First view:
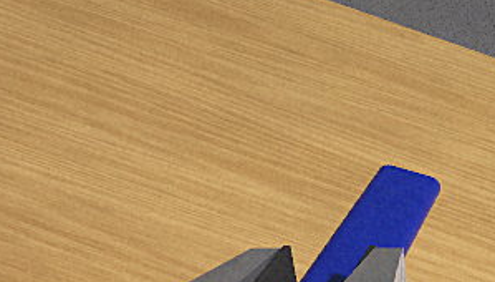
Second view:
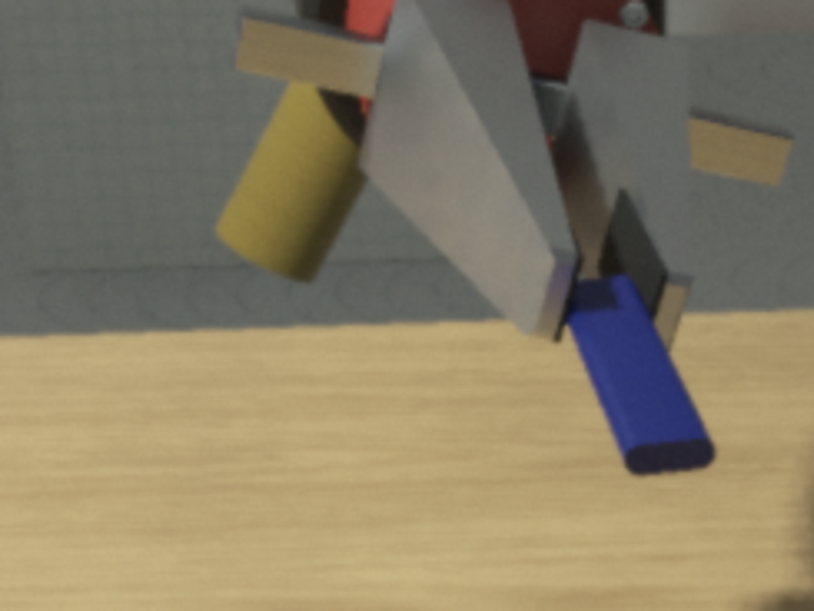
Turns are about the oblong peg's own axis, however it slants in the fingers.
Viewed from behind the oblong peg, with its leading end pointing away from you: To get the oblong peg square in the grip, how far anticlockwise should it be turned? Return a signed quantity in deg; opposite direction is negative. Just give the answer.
17.3
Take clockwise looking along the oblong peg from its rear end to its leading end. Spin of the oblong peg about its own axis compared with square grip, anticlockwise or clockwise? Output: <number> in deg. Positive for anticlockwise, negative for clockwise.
-17.3
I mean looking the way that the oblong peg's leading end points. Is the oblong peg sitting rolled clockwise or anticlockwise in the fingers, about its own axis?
Clockwise
